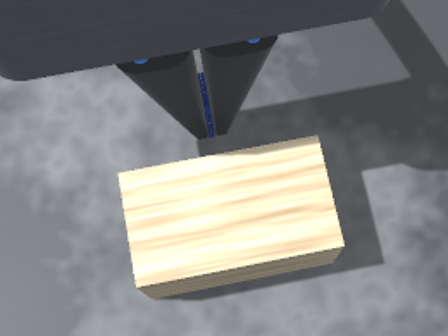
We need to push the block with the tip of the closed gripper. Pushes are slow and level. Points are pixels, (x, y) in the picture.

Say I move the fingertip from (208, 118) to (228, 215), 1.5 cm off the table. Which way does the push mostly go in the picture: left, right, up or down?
down

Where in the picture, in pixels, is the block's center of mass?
(231, 220)

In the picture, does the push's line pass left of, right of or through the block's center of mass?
Through it

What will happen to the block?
It slides along with almost no turn.
